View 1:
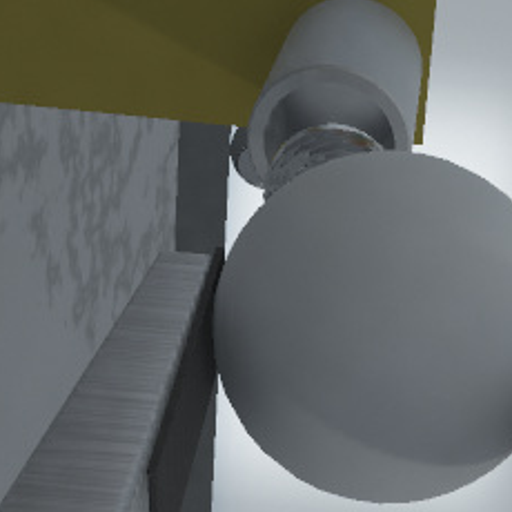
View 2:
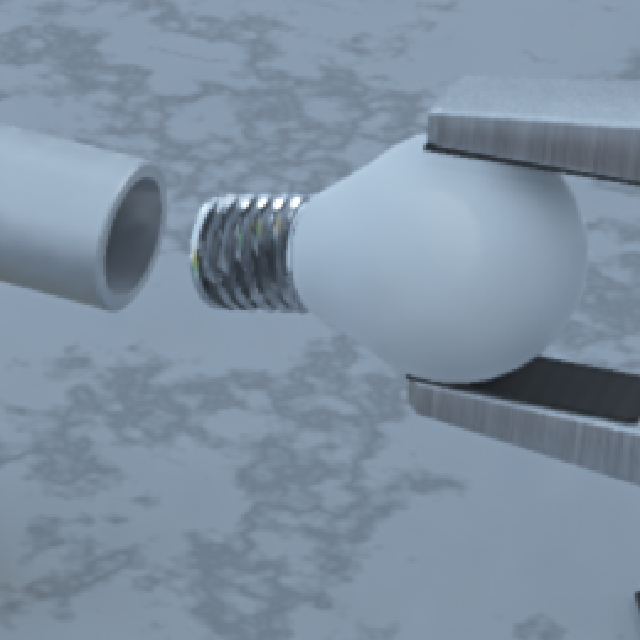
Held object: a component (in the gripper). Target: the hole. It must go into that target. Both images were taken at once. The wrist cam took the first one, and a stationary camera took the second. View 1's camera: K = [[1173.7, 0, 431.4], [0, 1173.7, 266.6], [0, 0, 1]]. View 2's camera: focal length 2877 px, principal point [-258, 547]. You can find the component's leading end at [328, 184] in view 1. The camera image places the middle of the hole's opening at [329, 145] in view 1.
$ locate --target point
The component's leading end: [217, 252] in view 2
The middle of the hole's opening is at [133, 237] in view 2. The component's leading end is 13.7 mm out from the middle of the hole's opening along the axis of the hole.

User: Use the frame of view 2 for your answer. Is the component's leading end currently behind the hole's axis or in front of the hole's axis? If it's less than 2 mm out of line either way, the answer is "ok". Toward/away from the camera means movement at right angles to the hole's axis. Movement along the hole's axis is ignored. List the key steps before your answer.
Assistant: View 2: leading end at [217, 252], hole at [133, 237]
View 1: leading end at [328, 184], hole at [329, 145]
Let g be the gap along the axis, d the offset away from view 2's camera, and s the offset downward in view 2
s ≈ -1.0 mm
In view 2 it looks 12.2 mm out along the axis: 0.92 g + 0.39 d = 12.2
In view 1 it looks 4.7 mm out along the axis: 0.4 g + 0.87 d - 0.29 s = 4.7
Solving: g = 13.8 mm, d = -1.3 mm
=> ok
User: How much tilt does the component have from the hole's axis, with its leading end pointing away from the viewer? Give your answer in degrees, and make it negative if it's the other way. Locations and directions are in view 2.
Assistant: 11
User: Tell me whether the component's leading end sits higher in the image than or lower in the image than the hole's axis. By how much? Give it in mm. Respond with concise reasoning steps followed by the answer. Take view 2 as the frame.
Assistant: Leading end at [217, 252], hole at [133, 237]
Gap along the axis ≈ 13.7 mm
Pushed straight in, it lands at [132, 230]
Its miss has a component of 6.7 px toward the top of the picture
Scale that way ≈ 6.89 px/mm
Offset = 6.7 / 6.89 = 1.0 mm
=> higher, 1.0 mm
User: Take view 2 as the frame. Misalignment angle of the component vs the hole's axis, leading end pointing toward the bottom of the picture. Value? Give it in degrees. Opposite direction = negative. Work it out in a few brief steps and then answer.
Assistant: Leading end at [217, 252]
50 mm back along its center line: [543, 257]
If it were straight, that would be at [552, 339]
The difference has a component of 76.0 px toward the top of the picture
At about 7.54 px/mm, that's 76.0 / 7.54 = 10.1 mm
Its rear end leans asin(10.1 / 50) = 12° that way, so its leading end points toward the bottom of the picture
=> 12
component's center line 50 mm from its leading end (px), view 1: [418, 391]
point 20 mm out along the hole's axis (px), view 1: [310, 207]
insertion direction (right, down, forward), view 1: [0.03, -0.47, 0.88]
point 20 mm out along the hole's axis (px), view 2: [258, 269]
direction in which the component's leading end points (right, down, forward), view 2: [-0.76, -0.08, 0.65]
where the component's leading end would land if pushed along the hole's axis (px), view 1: [339, 142]
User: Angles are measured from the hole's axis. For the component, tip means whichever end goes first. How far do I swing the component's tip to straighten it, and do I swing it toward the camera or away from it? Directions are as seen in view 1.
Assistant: 6°, toward the camera
